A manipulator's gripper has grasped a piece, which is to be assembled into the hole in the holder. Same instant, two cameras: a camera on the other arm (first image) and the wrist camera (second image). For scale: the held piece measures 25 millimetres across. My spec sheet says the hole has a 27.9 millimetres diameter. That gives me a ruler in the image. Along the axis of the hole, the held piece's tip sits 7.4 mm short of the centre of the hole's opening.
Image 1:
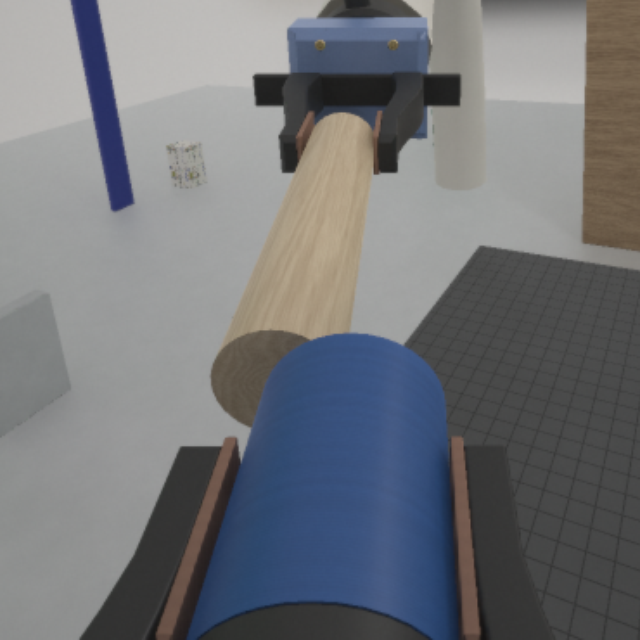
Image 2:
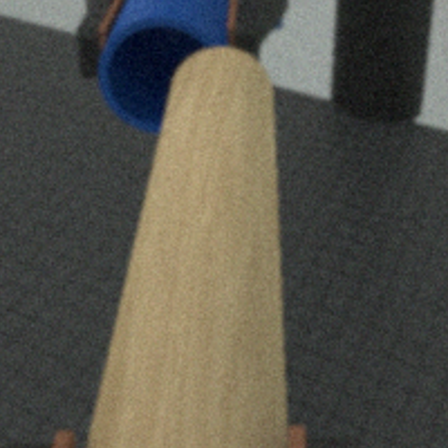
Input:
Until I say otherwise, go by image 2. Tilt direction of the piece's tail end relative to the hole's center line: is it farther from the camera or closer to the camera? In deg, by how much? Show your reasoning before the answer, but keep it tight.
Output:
Tip at (222, 93)
50 mm back along its center line: (210, 213)
If it were straight, that would be at (209, 213)
The difference has a component of 0.3 px closer to the camera
At about 4.64 px/mm, that's 0.3 / 4.64 = 0.1 mm
Its tail end leans asin(0.1 / 50) = 0° that way
Final answer: 0°

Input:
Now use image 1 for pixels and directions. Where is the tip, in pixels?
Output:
(276, 383)

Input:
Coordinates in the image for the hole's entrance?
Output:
(354, 407)

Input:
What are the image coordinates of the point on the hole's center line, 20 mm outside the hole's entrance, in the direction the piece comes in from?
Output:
(363, 332)

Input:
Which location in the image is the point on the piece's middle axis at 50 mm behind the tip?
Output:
(315, 244)

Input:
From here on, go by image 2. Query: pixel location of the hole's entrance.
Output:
(162, 77)

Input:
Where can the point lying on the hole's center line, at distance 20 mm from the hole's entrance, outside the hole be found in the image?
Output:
(151, 113)

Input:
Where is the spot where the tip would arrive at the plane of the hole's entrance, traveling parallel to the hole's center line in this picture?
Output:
(223, 80)

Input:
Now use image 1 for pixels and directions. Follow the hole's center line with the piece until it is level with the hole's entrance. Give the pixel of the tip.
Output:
(267, 414)
